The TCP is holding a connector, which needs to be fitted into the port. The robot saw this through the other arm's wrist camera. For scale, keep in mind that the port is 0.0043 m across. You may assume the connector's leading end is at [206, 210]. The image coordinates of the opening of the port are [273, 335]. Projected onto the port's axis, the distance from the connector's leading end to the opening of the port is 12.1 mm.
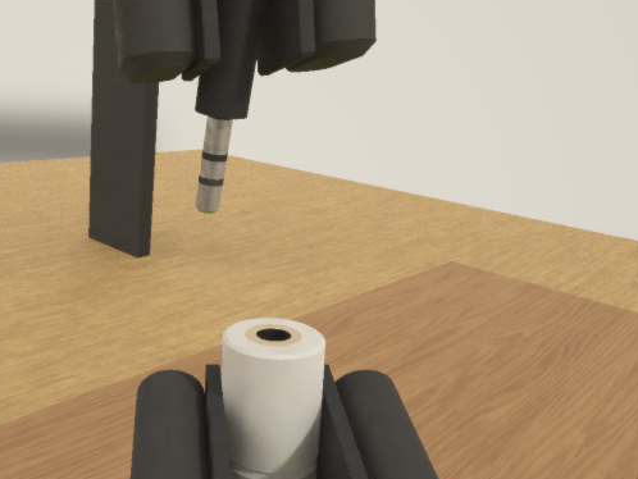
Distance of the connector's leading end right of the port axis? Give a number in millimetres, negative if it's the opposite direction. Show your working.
Tip at [206, 210], port at [273, 335]
Gap along the axis ≈ 12.1 mm
Pushed straight in, it lands at [205, 290]
Its miss has a component of 68.6 px left
Scale that way ≈ 7.44 px/mm
Offset = 68.6 / 7.44 = 9.2 mm
=> -9.2

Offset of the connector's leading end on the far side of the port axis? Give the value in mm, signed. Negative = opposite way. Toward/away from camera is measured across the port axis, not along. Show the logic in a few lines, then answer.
Tip at [206, 210], port at [273, 335]
Gap along the axis ≈ 12.1 mm
Pushed straight in, it lands at [205, 290]
Its miss has a component of 41.6 px away from the camera
Scale that way ≈ 2.56 px/mm
Offset = 41.6 / 2.56 = 16.2 mm
=> 16.2

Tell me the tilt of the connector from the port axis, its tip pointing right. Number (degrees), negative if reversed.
-8

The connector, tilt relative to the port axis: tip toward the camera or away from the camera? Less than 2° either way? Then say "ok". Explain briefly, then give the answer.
If it were straight, the connector would be seen about 79° from end-on
It's seen about 71° from end-on
Its rear end leans 79 - 71 = 8° toward the camera, so its tip points away from the camera
=> away
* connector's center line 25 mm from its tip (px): [233, 27]
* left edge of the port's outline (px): [256, 334]
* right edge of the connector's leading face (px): [215, 211]
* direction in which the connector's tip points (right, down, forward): [-0.12, 0.92, 0.38]
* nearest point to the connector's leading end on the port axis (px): [277, 239]
